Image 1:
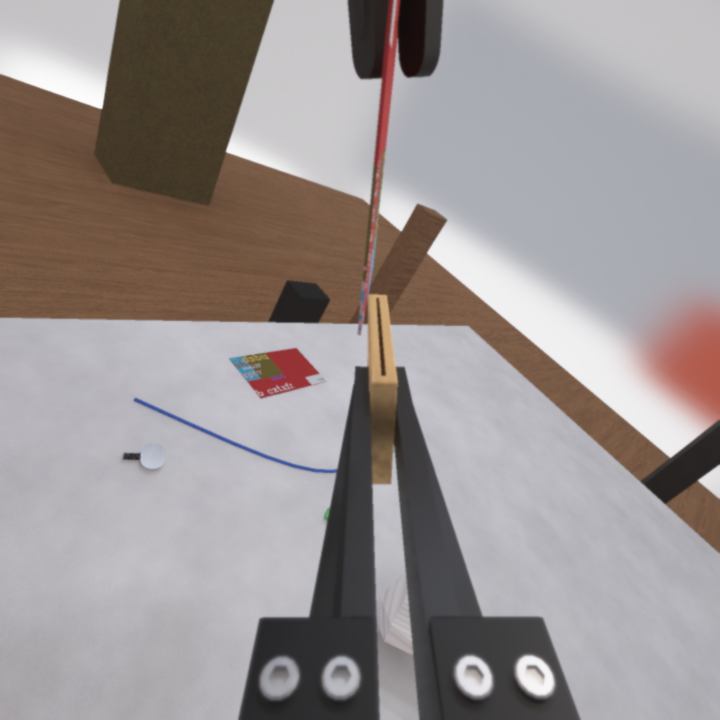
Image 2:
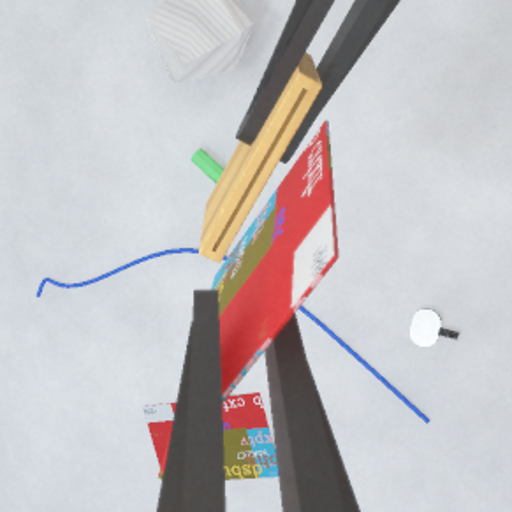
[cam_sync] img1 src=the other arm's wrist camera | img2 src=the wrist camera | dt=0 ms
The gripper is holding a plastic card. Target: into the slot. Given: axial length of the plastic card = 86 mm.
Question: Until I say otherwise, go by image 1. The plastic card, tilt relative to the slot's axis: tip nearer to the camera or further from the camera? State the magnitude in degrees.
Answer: 0°
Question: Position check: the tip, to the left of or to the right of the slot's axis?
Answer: Left
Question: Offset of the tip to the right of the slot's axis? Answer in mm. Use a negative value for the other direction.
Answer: -4.7
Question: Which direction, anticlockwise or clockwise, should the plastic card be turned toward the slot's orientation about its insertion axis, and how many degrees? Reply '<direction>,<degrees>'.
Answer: anticlockwise,5
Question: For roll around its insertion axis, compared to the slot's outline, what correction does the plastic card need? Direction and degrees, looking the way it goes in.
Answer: Counterclockwise 5°
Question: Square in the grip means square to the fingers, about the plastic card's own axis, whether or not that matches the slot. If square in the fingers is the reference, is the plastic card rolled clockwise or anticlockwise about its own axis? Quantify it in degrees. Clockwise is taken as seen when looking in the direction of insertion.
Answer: 32° clockwise
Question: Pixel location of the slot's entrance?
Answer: (380, 330)
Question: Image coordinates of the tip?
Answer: (366, 296)
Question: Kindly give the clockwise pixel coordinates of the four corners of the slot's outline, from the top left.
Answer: (375, 298), (379, 298), (385, 374), (381, 374)
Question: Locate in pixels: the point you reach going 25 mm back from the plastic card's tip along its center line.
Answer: (374, 217)
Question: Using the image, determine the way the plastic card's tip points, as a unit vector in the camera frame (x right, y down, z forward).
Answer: [-0.09, 0.86, 0.51]
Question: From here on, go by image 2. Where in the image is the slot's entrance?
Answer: (256, 174)
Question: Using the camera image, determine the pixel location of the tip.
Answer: (268, 202)
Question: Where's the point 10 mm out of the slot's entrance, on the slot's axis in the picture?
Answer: (256, 187)
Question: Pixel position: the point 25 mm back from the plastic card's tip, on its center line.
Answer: (262, 237)
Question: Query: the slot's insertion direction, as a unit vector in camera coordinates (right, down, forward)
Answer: [0.04, -0.47, 0.88]
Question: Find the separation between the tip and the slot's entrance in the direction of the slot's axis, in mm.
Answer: 11.2
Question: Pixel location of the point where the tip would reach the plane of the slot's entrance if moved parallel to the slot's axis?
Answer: (267, 188)
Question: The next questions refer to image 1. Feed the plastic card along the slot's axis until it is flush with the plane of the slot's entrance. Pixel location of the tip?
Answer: (366, 327)
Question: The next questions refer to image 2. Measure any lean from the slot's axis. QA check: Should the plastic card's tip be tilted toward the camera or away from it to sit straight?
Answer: The tip should be tilted 2° toward the camera.
